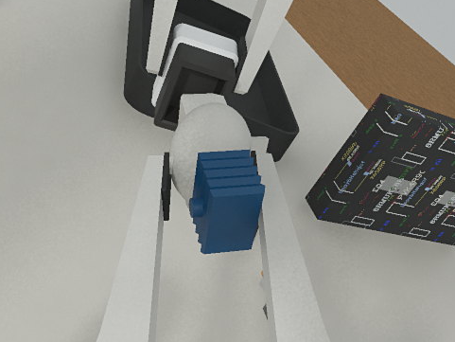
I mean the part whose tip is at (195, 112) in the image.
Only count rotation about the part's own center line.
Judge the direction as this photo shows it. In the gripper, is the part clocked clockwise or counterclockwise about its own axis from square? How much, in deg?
Clockwise, 7.1°
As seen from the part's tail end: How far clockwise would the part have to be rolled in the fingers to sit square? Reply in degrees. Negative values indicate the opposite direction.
-7.1
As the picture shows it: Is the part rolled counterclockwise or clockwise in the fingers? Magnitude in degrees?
Clockwise, 7.1°
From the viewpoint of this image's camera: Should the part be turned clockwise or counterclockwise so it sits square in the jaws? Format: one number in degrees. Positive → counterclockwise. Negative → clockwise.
7.1
